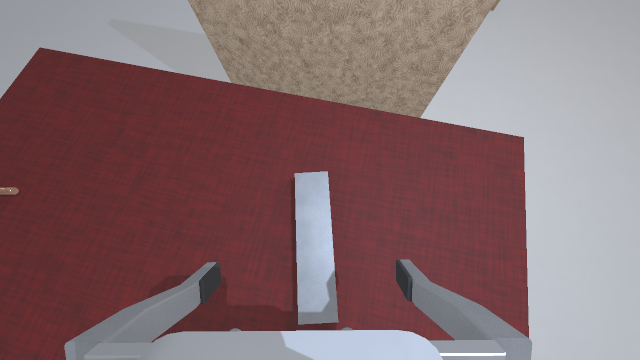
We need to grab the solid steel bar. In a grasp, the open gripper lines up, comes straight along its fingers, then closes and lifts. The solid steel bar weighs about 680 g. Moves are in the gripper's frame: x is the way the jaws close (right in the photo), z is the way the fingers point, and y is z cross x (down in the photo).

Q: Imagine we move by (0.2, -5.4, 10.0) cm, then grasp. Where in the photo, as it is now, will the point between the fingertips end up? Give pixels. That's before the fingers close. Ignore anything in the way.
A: (314, 169)

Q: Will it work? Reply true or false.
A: false

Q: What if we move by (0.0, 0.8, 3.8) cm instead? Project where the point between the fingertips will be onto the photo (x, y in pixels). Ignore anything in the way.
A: (311, 256)

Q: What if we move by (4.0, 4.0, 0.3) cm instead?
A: (374, 328)

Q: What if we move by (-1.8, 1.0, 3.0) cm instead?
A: (285, 264)
